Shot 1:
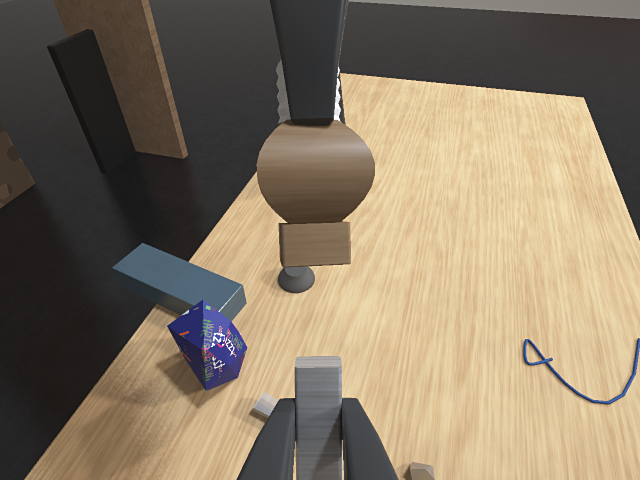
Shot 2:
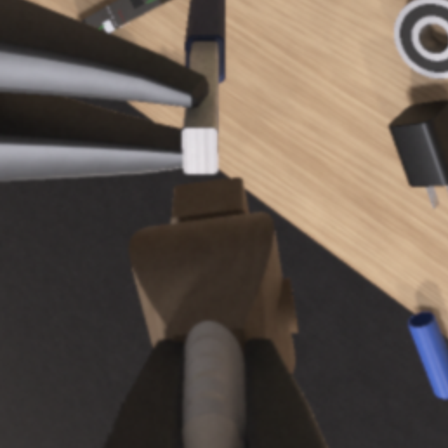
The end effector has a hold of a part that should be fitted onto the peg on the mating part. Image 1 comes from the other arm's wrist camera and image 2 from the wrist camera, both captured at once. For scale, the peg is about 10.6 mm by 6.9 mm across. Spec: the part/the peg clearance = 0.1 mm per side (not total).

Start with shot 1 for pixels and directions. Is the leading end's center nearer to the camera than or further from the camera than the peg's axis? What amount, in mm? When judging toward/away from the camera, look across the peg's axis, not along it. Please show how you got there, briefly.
Shot 1: leading end at (314, 262), peg at (318, 361)
Shot 2: leading end at (215, 217), peg at (200, 151)
Let g be the gap along the axis, d the offset away from shot 1's camera, and s the offset to the right in shot 1
s ≈ -0.7 mm
In shot 1 it looks 22.0 mm out along the axis: 0.93 g + 0.36 d = 22.0
In shot 2 it looks 3.2 mm across the axis (right is positive): 1.0 d + 0.09 s = 3.2
Solving: g = 22.4 mm, d = 3.3 mm
Answer: 3.3 mm further
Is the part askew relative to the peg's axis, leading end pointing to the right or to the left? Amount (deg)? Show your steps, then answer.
Leading end at (314, 262)
30 mm back along its center line: (309, 131)
If it were straight, that would be at (312, 131)
The difference has a component of 2.9 px to the left
At about 4.42 px/mm, that's 2.9 / 4.42 = 0.7 mm
Its tail end leans asin(0.7 / 30) = 1° that way, so its leading end points to the right
Answer: 1 degree right
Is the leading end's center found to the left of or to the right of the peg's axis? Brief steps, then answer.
Leading end at (314, 262), peg at (318, 361)
Gap along the axis ≈ 22.4 mm
Pushed straight on, it lands at (315, 356)
Its miss has a component of 3.2 px to the left
Scale that way ≈ 4.29 px/mm
Offset = 3.2 / 4.29 = 0.7 mm
Answer: left
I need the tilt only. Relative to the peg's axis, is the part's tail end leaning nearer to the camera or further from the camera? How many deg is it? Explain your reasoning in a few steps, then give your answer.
Leading end at (314, 262)
30 mm back along its center line: (309, 131)
If it were straight, that would be at (312, 131)
The difference has a component of 0.3 px further from the camera
At about 0.77 px/mm, that's 0.3 / 0.77 = 0.4 mm
Its tail end leans asin(0.4 / 30) = 1° that way, so its leading end points nearer to the camera
Answer: 1 degree further
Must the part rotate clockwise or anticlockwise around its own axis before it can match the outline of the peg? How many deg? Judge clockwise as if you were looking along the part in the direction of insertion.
8 degrees clockwise
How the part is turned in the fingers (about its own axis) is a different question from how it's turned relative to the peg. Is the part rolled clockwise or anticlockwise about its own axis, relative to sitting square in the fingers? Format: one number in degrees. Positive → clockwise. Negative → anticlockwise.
-8
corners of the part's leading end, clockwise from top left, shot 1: (279, 261), (342, 258), (352, 264), (281, 267)
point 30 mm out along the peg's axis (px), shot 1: (317, 230)
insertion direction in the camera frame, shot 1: [0.01, 1.00, 0.09]
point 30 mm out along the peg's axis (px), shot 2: (194, 250)
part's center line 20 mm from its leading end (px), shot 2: (215, 300)
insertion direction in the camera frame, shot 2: [0.03, -0.43, 0.90]
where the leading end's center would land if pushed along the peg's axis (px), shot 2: (216, 147)
